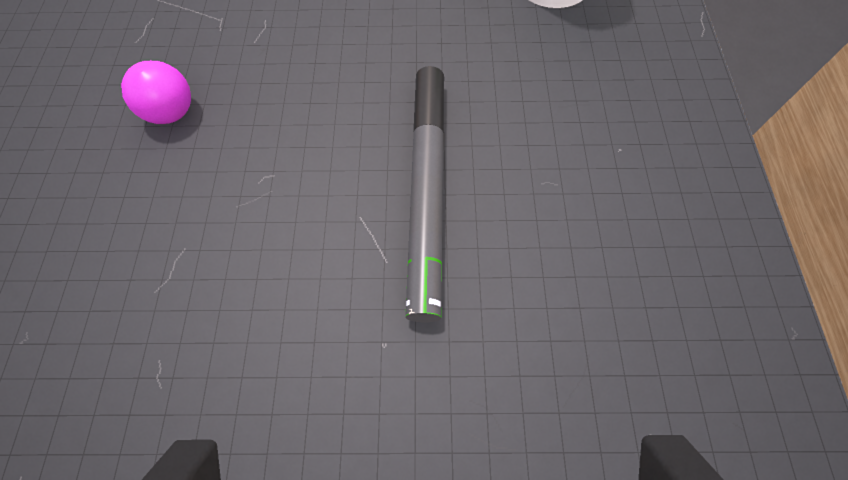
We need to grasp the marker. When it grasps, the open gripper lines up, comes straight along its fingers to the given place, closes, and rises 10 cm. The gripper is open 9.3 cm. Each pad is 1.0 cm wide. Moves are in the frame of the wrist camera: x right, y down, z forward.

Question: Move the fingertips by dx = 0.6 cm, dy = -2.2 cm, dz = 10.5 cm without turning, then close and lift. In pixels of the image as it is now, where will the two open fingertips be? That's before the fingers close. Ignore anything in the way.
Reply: [335, 301] and [542, 299]

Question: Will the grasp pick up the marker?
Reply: Yes.

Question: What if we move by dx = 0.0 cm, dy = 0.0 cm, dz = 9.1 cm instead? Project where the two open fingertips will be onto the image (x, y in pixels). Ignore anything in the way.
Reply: [315, 359] and [538, 357]

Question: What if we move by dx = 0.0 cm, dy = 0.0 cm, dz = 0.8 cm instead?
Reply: [235, 448] and [623, 444]

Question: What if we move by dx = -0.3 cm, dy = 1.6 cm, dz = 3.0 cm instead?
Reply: [257, 467] and [580, 464]

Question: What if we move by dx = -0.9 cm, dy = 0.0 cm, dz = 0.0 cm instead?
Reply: [179, 464] and [597, 460]

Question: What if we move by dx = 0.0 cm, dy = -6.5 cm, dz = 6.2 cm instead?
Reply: [296, 197] and [558, 193]

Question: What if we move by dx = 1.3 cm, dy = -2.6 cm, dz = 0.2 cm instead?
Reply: [278, 344] and [691, 340]

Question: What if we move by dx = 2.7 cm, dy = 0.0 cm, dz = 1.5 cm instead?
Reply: [351, 436] and [716, 432]
